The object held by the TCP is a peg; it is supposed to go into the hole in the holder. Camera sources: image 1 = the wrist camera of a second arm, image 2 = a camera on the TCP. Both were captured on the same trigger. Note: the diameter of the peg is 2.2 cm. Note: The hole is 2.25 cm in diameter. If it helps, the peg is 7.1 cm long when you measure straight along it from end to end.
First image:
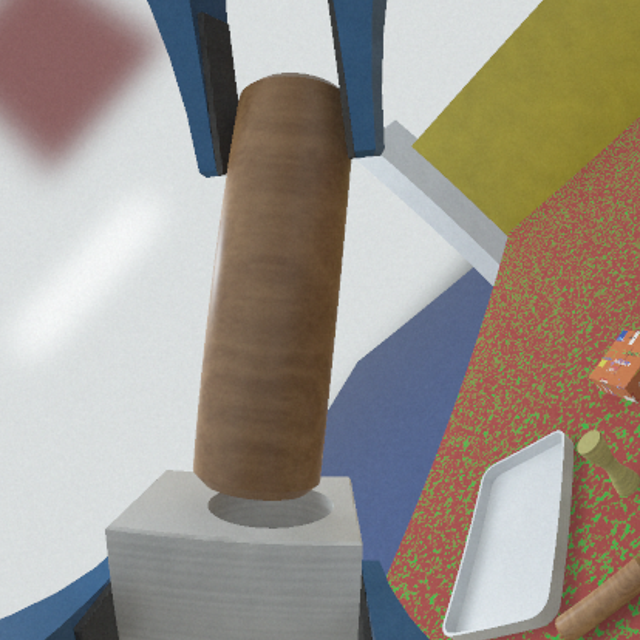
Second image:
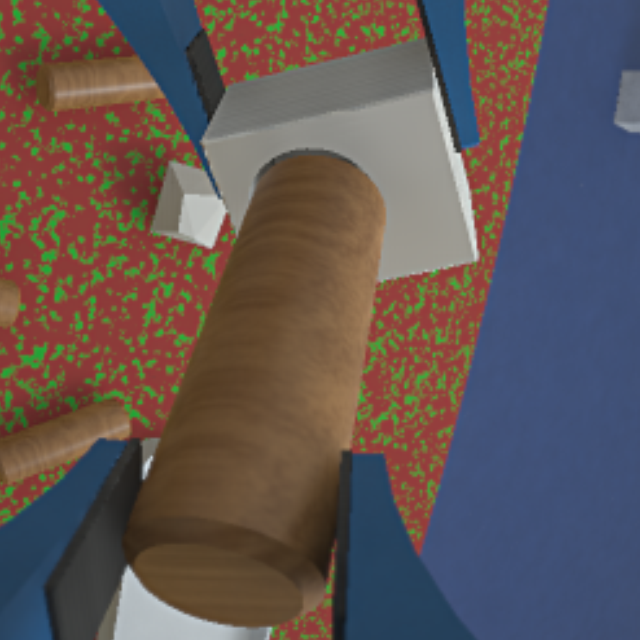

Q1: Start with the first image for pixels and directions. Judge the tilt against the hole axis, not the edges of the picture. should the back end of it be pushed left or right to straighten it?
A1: left
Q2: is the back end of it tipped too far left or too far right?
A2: right
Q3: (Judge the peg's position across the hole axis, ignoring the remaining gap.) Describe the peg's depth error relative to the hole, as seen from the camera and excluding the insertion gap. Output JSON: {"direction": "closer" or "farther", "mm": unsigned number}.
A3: {"direction": "closer", "mm": 2.1}
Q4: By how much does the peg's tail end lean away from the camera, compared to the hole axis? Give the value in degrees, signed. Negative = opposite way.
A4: +4
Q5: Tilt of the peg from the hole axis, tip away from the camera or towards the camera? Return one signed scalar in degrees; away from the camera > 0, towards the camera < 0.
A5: -4
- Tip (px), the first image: [255, 485]
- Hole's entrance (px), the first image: [270, 504]
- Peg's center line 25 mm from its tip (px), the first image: [269, 342]
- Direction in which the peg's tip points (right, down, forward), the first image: [-0.10, 0.99, -0.09]
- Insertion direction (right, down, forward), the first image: [-0.01, 1.00, -0.01]
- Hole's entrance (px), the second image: [313, 207]
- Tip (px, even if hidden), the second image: [320, 204]
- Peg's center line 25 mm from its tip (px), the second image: [293, 305]
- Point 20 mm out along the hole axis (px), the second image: [300, 273]
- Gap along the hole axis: 4.2 mm
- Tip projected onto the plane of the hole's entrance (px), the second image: [322, 192]
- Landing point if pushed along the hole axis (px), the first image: [255, 508]
